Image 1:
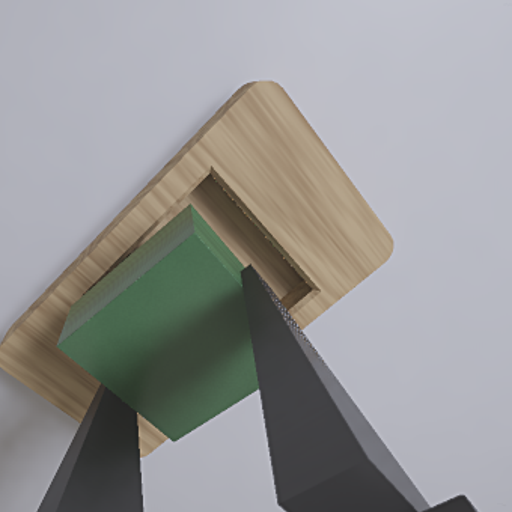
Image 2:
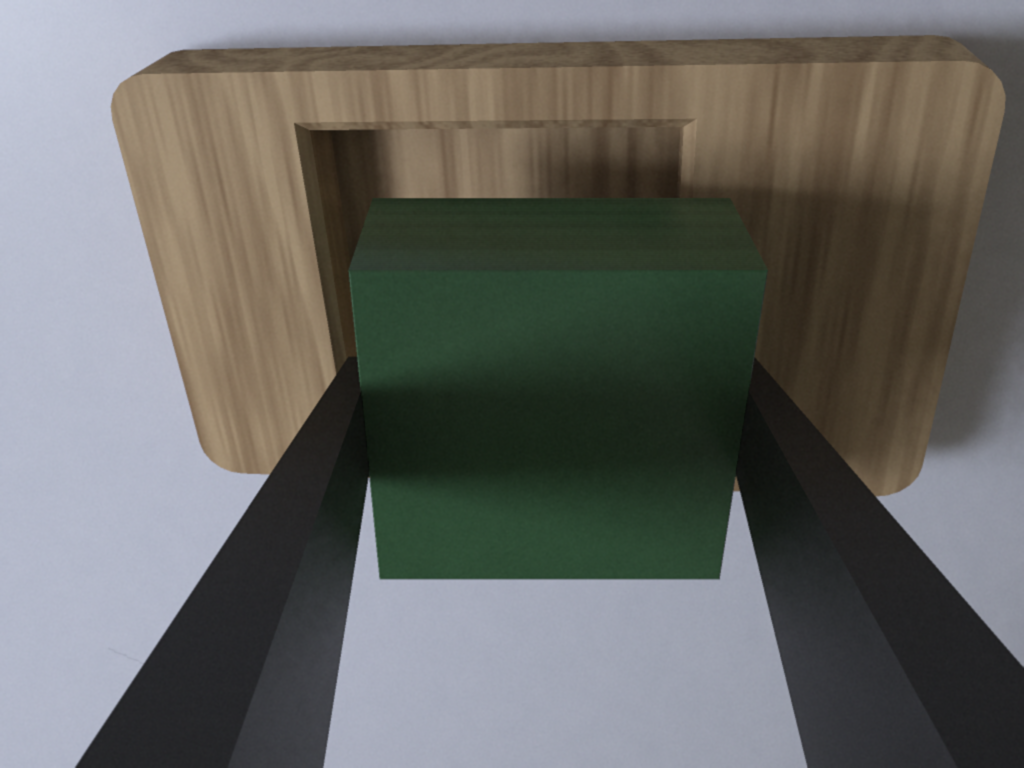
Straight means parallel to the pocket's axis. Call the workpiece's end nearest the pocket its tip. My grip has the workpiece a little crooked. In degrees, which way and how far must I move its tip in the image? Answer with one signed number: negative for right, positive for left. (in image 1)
5.8°
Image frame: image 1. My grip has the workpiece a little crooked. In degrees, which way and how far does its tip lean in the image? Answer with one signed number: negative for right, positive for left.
-5.8°
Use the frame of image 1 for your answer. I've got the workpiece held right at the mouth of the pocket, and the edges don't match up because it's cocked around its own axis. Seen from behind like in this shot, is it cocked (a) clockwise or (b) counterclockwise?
a
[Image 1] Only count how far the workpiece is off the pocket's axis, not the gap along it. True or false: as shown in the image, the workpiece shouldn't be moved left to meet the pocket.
True
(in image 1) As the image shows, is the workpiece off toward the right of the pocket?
No
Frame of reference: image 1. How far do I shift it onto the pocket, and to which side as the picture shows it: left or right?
10.9 mm to the right
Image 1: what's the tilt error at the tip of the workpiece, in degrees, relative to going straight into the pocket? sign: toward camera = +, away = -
+3.1°
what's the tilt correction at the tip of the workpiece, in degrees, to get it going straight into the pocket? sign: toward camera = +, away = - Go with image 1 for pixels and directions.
-3.1°
